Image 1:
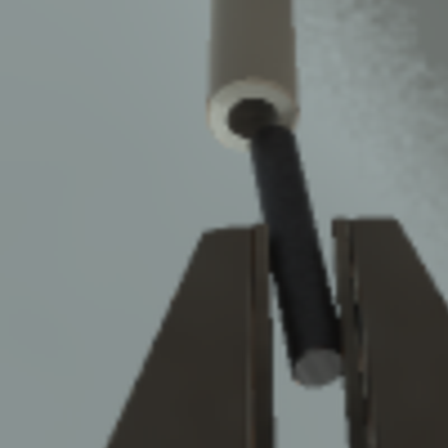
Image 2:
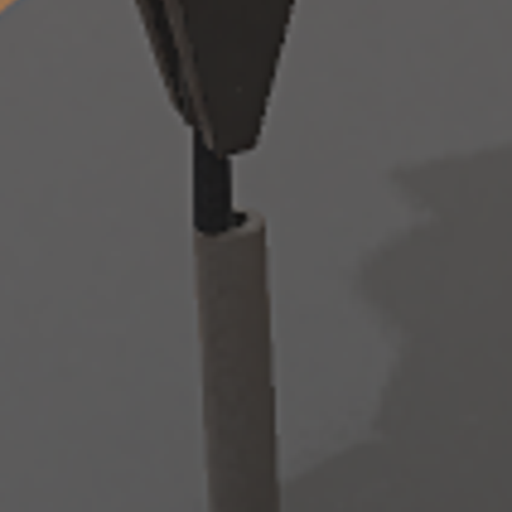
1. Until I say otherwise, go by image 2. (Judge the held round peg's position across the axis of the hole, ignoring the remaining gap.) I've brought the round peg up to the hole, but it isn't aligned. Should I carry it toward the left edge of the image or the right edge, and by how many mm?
The right edge, 2.1 mm

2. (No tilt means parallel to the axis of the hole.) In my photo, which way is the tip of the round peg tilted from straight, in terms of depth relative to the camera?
Away from the camera

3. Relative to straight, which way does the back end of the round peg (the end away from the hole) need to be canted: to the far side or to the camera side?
Far side

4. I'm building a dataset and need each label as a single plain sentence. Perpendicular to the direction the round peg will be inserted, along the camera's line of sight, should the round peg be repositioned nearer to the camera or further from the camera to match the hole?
It should be repositioned further from the camera.
